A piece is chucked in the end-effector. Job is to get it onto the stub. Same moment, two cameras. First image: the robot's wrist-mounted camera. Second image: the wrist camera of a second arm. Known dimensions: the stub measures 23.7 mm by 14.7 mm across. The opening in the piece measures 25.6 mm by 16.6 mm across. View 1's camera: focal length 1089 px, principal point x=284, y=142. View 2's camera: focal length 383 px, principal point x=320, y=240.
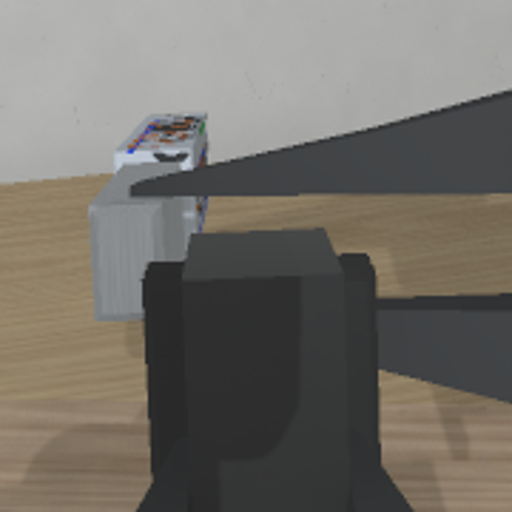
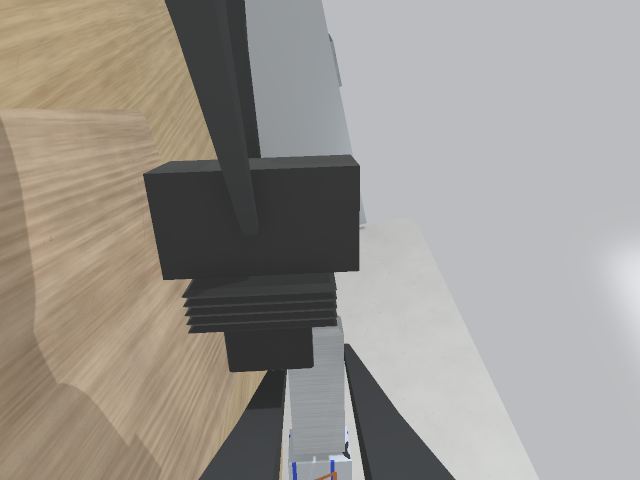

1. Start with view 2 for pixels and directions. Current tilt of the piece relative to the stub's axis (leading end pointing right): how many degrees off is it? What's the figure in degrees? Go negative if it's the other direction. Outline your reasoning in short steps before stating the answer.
Leading end at x=273, y=352
50 mm back along its center line: x=261, y=218
If it were straight, that would be at x=262, y=217
The difference has a component of 0.3 px left
At about 3.25 px/mm, that's 0.3 / 3.25 = 0.1 mm
Its rear end leans asin(0.1 / 50) = 0° that way
=> 0
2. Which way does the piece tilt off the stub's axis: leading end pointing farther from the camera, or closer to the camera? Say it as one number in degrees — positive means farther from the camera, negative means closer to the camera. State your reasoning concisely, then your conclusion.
Leading end at x=273, y=352
50 mm back along its center line: x=261, y=218
If it were straight, that would be at x=262, y=217
The difference has a component of 0.5 px closer to the camera
At about 0.92 px/mm, that's 0.5 / 0.92 = 0.5 mm
Its rear end leans asin(0.5 / 50) = 1° that way, so its leading end points farther from the camera
=> +1
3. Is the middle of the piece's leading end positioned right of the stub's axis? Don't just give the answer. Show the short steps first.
Leading end at x=273, y=352, stub at x=314, y=322
Gap along the axis ≈ 4.4 mm
Pushed straight on, it lands at x=274, y=363
Its miss has a component of 41.9 px left
Scale that way ≈ 2.56 px/mm
Offset = 41.9 / 2.56 = 16.4 mm
=> No
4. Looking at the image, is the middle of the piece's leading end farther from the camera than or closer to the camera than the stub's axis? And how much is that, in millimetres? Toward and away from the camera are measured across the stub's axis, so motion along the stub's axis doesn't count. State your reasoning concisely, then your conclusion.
View 2: leading end at x=273, y=352, stub at x=314, y=322
View 1: leading end at x=259, y=339, stub at x=127, y=265
Let g be the gap along the axis, d the offset away from view 2's camera, and s the offset to the right in view 2
s ≈ -16.4 mm
In view 2 it looks -9.9 mm out along the axis: 0.85 g + 0.53 d + 0.03 s = -9.9
In view 1 it looks 29.8 mm across the axis (right is positive): -0.86 d - 0.51 s = 29.8
Solving: g = 4.5 mm, d = -24.9 mm
=> Closer, 24.9 mm
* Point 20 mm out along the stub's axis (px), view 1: x=115, y=290
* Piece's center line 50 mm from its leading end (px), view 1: x=266, y=436
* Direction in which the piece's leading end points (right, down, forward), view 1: [-0.05, -0.12, 0.99]
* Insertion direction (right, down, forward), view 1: [-0.03, -0.12, 0.99]
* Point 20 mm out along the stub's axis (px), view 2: x=312, y=279
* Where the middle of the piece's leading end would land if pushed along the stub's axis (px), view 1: x=259, y=332
